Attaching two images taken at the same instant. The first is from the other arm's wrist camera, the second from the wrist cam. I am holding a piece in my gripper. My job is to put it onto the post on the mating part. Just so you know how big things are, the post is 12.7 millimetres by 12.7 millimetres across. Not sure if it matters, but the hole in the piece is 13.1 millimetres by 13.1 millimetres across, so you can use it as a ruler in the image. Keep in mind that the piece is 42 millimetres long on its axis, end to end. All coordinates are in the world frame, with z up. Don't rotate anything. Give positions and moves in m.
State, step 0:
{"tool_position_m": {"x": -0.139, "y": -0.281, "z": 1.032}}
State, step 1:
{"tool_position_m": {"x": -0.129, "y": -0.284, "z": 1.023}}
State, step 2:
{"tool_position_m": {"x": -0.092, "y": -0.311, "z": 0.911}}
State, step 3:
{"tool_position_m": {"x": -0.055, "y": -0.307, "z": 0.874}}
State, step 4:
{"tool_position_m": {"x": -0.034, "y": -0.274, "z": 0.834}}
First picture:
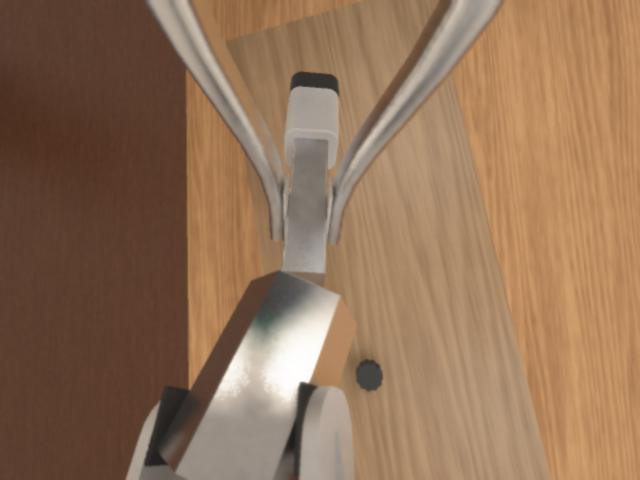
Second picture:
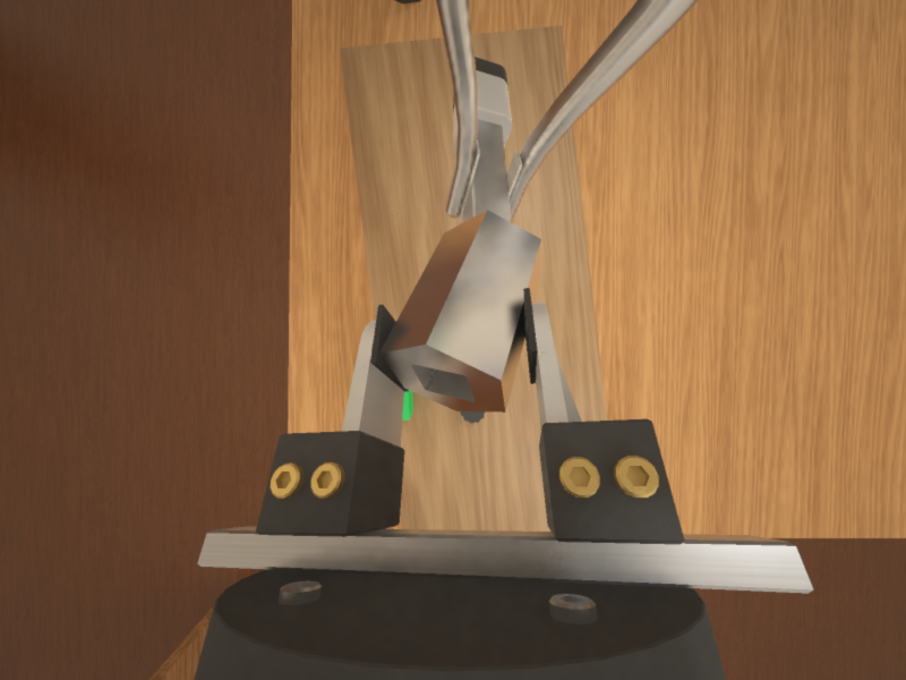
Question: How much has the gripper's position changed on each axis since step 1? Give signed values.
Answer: {"x": 0.095, "y": 0.010, "z": -0.189}

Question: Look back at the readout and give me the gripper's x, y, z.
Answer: {"x": -0.034, "y": -0.274, "z": 0.834}
